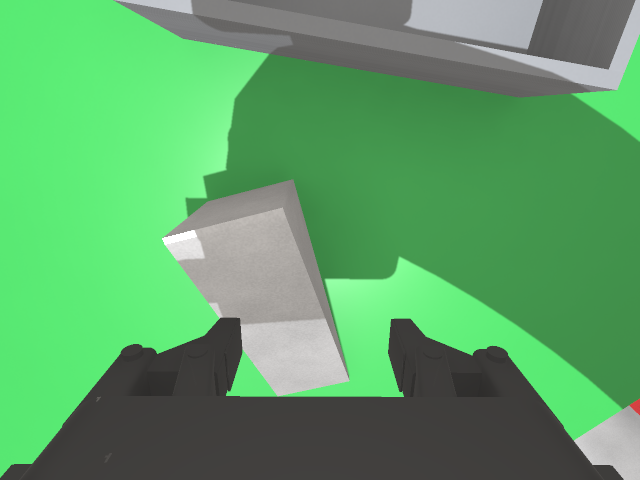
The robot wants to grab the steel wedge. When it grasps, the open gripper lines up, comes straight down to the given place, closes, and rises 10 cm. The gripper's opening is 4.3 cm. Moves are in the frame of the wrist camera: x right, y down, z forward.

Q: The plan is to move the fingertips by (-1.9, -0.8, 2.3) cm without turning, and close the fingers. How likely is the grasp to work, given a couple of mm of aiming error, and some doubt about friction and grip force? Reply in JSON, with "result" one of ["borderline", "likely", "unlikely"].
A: {"result": "borderline"}

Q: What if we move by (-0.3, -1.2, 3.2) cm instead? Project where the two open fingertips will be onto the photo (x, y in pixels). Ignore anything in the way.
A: (251, 280) and (364, 280)

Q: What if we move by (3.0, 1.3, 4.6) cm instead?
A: (338, 338) and (440, 339)

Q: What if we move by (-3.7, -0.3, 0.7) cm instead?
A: (126, 319) and (265, 319)

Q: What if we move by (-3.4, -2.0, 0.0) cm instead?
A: (124, 266) and (272, 267)

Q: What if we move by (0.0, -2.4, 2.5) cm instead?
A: (256, 250) and (375, 251)

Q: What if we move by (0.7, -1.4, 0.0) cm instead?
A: (267, 285) and (414, 286)
